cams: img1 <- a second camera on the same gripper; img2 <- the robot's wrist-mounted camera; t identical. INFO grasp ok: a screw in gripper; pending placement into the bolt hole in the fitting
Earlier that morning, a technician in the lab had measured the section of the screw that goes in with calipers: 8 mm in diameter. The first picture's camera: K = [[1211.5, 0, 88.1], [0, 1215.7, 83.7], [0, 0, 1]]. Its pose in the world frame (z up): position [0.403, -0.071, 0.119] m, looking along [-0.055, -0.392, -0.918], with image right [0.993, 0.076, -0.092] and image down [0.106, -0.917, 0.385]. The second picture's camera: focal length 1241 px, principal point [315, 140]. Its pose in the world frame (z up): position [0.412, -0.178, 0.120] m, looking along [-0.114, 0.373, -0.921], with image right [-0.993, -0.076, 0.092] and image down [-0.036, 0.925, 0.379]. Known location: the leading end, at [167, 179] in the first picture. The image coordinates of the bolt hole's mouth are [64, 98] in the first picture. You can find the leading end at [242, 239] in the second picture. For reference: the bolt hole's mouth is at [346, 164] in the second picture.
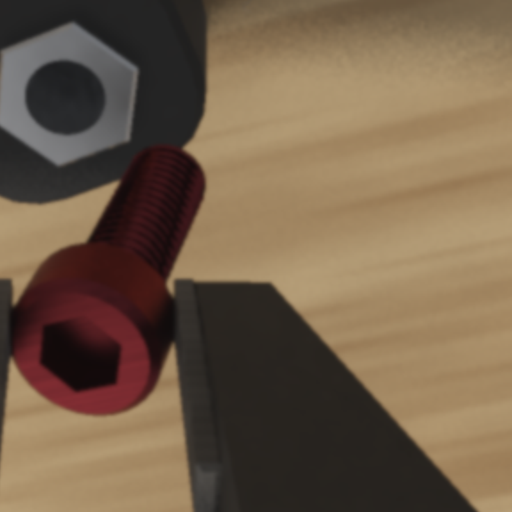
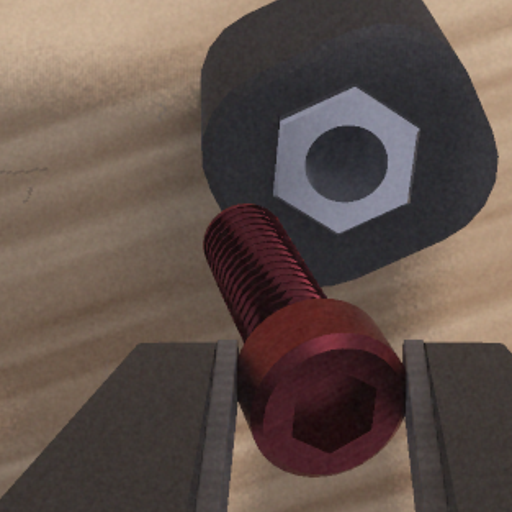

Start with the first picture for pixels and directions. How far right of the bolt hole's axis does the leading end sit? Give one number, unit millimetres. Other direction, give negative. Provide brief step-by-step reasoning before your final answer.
Leading end at [167, 179], bolt hole at [64, 98]
Gap along the axis ≈ 17.8 mm
Pushed straight in, it lands at [173, 105]
Its miss has a component of 107.8 px right
Scale that way ≈ 9.01 px/mm
Offset = 107.8 / 9.01 = 12.0 mm
Answer: 12.0

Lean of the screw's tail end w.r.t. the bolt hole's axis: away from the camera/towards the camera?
away

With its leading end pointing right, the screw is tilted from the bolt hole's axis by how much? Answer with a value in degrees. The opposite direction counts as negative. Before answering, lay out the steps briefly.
Leading end at [167, 179]
20 mm back along its center line: [113, 287]
If it were straight, that would be at [160, 291]
The difference has a component of 46.2 px left
At about 12.17 px/mm, that's 46.2 / 12.17 = 3.8 mm
Its tail end leans asin(3.8 / 20) = 11° that way, so its leading end points right
Answer: 11

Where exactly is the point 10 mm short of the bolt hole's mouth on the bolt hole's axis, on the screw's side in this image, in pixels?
[54, 136]

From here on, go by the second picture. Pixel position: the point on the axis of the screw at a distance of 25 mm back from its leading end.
[316, 379]

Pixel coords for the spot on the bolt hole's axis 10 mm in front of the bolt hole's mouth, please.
[357, 203]

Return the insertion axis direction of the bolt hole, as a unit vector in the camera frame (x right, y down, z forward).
[-0.09, -0.38, 0.92]

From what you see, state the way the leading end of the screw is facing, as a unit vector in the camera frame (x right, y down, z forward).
[-0.28, -0.36, 0.89]

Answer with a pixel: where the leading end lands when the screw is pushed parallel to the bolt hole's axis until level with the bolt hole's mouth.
[236, 165]

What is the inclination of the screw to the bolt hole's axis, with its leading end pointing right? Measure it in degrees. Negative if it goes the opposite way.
-11
